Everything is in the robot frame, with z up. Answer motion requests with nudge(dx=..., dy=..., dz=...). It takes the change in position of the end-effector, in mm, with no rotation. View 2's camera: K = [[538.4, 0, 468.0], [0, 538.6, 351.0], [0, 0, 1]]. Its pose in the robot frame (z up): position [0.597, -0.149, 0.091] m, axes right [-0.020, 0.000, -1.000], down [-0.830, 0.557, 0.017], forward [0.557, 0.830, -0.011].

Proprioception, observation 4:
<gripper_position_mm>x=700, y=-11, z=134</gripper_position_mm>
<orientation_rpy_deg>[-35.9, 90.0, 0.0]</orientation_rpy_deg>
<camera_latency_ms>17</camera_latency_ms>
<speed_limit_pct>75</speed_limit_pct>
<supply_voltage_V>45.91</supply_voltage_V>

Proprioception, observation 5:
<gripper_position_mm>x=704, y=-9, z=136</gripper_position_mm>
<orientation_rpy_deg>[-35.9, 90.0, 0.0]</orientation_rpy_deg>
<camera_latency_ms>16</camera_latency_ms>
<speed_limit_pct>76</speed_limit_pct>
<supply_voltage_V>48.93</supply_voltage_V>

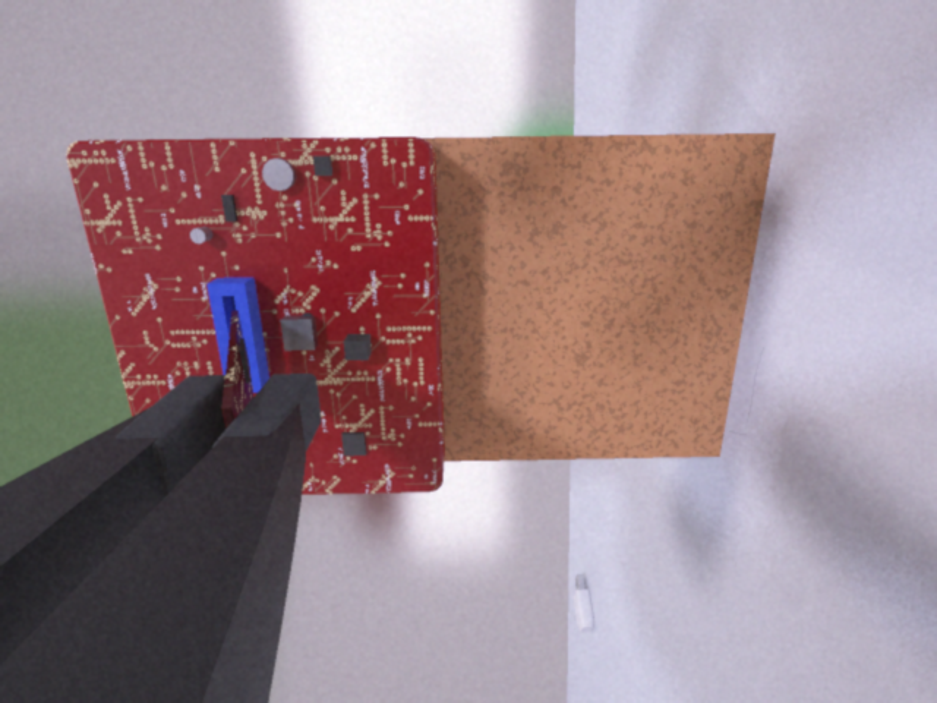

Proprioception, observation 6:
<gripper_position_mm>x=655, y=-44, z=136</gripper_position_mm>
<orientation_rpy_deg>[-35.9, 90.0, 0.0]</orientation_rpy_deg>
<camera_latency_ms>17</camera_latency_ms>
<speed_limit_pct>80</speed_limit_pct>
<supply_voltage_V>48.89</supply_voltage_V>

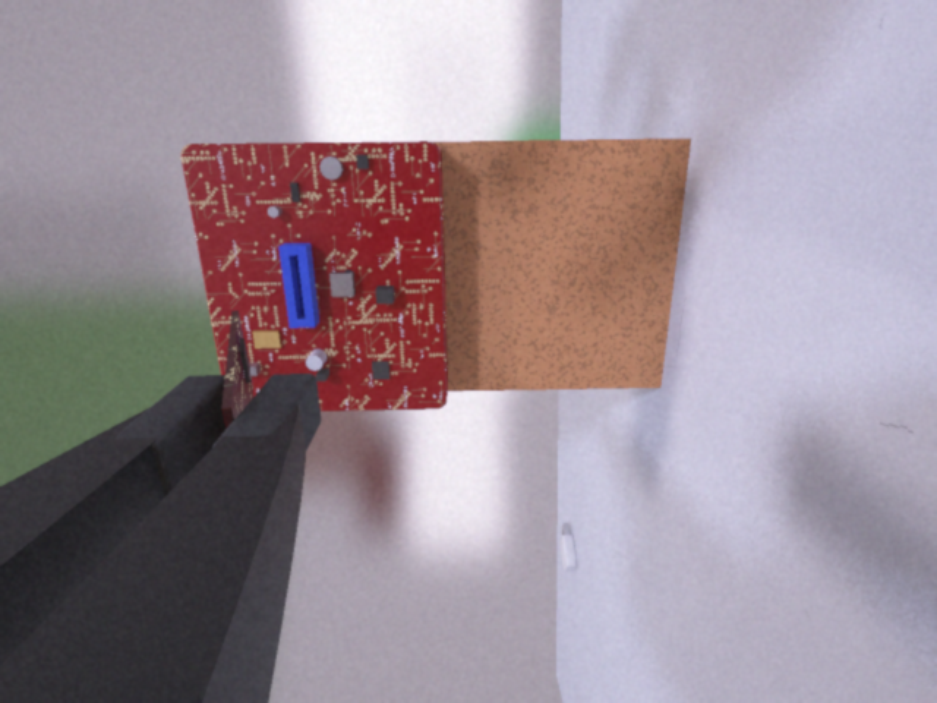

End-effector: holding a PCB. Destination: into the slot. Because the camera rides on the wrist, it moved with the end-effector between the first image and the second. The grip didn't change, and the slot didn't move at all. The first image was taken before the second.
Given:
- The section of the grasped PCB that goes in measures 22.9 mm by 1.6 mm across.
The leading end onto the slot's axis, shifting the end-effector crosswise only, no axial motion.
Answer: nudge(dx=1, dy=-1, dz=3)
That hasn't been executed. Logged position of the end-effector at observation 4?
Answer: x=700, y=-11, z=134
